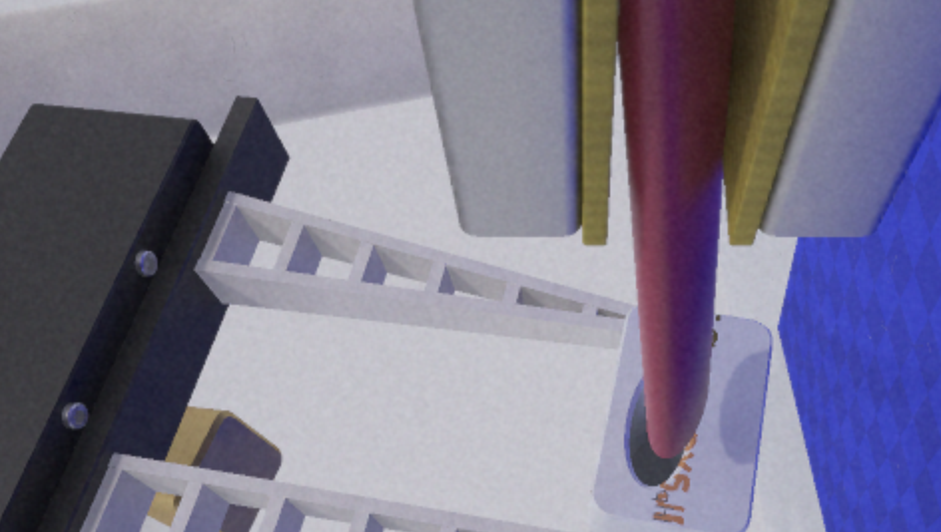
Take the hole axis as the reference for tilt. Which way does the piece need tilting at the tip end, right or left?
Left
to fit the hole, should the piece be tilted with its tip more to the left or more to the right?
left
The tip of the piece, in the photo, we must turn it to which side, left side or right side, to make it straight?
left
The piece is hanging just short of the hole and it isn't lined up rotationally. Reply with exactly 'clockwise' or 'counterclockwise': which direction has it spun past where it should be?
clockwise
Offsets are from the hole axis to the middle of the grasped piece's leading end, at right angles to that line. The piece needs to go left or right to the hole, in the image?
Left
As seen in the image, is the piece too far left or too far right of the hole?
Too far right
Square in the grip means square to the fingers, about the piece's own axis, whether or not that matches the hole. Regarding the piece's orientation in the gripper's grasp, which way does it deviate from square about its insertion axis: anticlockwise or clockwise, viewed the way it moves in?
Clockwise
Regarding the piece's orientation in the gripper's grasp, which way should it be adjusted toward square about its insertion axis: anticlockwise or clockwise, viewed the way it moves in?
Anticlockwise
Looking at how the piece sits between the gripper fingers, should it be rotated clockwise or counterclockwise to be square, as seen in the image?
Counterclockwise
